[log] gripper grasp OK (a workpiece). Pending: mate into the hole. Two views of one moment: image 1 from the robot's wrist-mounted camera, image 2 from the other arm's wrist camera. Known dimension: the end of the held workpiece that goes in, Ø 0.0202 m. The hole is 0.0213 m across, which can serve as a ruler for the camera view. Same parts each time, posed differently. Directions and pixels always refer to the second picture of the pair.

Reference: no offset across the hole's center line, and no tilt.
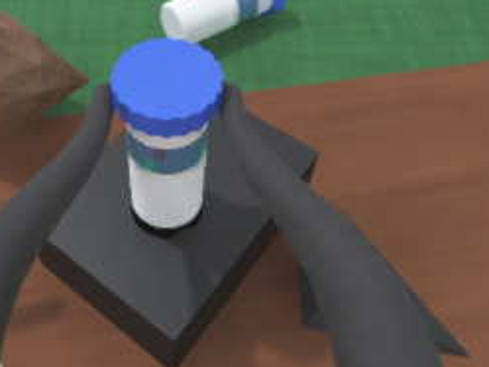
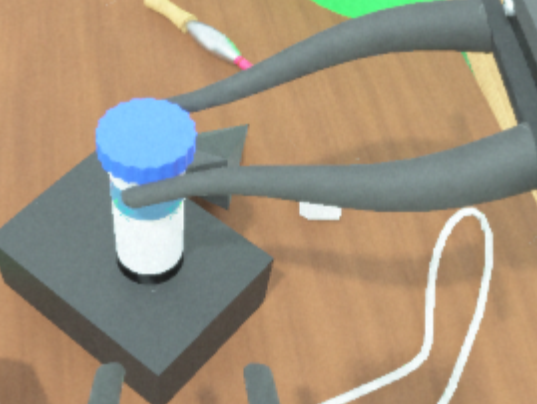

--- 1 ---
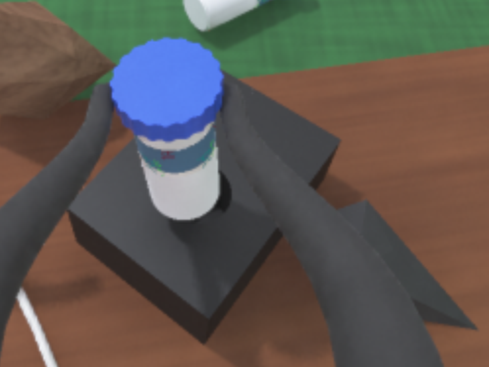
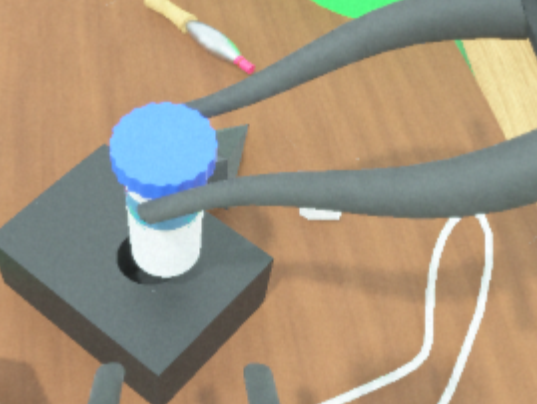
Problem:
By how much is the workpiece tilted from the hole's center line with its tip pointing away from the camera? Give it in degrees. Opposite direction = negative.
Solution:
6

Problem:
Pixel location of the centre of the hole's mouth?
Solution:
[150, 256]

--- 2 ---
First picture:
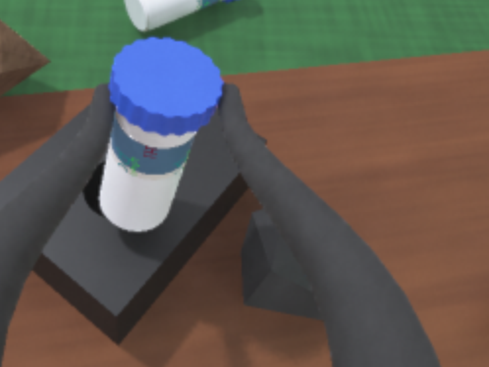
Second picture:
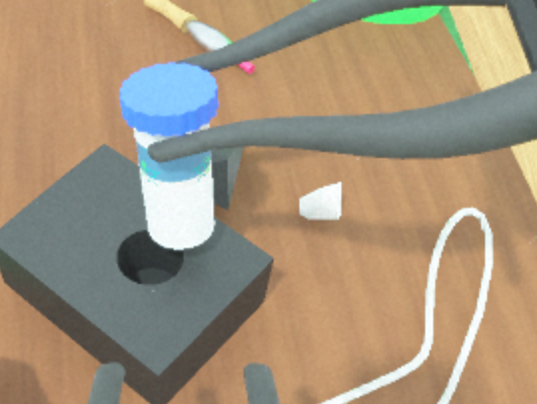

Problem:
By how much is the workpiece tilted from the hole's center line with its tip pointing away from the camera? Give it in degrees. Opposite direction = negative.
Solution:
-8

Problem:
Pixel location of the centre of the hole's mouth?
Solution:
[150, 256]

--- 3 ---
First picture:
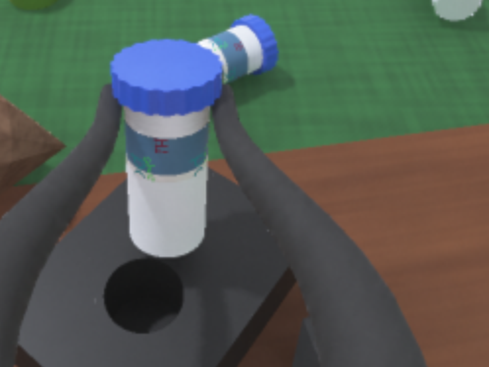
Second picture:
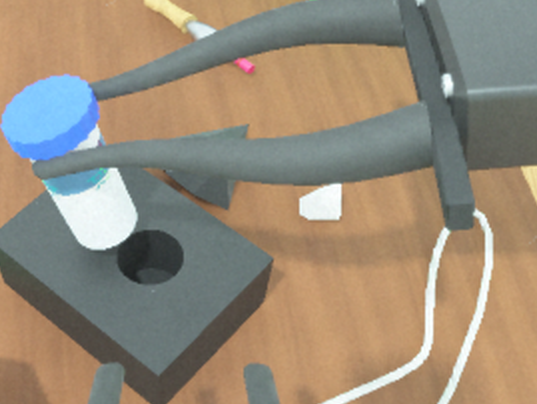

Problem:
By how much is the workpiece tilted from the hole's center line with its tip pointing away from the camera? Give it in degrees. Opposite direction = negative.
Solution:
-2

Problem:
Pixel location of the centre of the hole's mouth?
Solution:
[150, 256]
